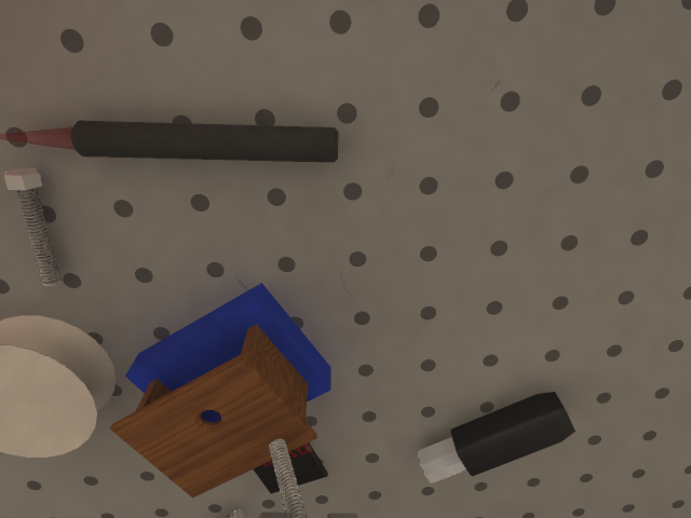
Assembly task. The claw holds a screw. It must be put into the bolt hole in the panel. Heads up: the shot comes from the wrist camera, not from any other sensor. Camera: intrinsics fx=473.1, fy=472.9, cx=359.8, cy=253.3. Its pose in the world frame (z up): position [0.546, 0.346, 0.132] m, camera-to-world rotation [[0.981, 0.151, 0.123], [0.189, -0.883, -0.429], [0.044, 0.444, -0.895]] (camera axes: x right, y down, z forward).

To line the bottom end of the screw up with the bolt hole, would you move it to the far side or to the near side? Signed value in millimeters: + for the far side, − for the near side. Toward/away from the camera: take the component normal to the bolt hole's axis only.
-4.2

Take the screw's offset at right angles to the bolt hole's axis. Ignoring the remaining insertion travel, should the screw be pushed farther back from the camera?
No.

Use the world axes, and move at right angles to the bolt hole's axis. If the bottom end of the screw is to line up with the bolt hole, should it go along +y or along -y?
+y

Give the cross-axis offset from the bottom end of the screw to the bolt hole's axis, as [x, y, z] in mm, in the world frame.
[-19.4, 5.7, 0.0]

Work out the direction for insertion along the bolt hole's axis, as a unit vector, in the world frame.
[0.00, 0.00, -1.00]

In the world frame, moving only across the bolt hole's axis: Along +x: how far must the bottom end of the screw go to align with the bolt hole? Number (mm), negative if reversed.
-19.4

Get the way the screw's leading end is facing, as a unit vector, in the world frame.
[-0.32, -0.01, -0.95]

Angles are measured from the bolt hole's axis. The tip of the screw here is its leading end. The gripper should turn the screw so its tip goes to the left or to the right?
So the tip goes to the right.

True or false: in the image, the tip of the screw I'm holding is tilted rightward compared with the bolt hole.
False

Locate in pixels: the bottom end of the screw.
(277,444)

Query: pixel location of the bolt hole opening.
(210,420)

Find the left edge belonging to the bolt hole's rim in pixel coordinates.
(199,418)

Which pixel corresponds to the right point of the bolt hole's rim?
(220,422)

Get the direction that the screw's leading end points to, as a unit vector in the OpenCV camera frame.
[-0.35, -0.46, 0.81]

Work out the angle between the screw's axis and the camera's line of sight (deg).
51°

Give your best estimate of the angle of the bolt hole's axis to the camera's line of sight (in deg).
47°

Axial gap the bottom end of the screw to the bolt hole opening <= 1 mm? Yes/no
Yes

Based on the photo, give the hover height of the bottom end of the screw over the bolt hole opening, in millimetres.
0.9 mm

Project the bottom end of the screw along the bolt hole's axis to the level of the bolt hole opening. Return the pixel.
(277,442)
